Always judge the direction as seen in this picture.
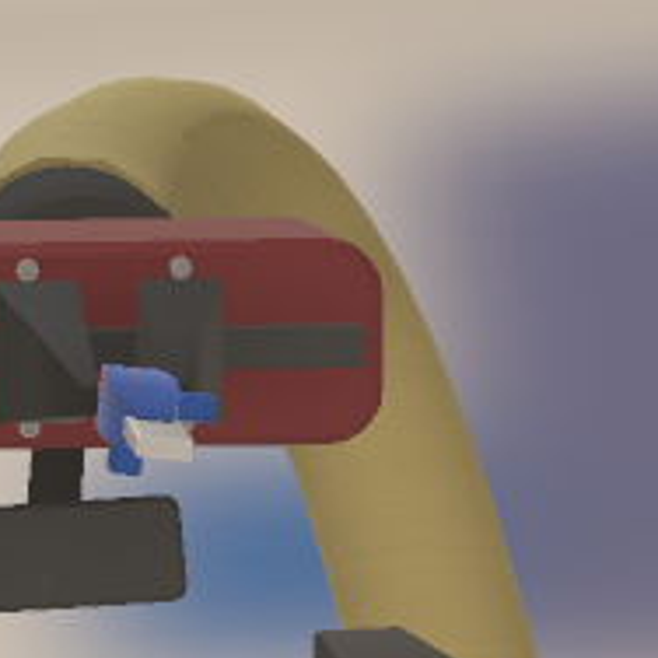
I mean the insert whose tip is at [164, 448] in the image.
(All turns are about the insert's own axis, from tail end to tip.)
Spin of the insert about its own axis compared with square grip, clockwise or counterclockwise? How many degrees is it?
clockwise, 7 degrees
